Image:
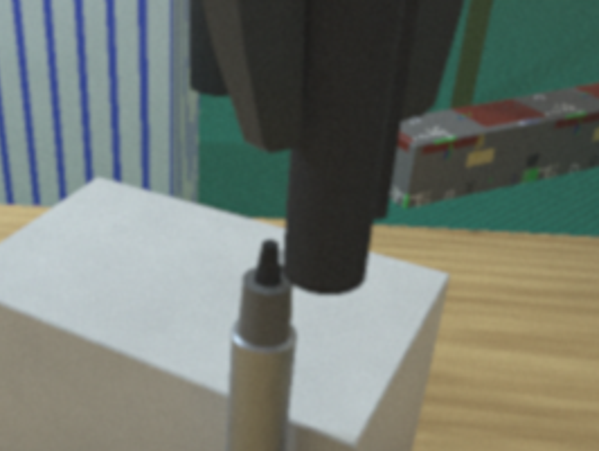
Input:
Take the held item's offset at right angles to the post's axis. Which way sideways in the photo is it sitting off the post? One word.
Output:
right
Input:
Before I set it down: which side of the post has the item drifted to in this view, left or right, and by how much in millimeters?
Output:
Right, 10 millimeters
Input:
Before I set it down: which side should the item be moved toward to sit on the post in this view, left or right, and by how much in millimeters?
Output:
Left, 10 millimeters
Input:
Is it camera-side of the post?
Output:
Yes.
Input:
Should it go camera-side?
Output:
No.
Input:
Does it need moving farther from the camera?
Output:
Yes.
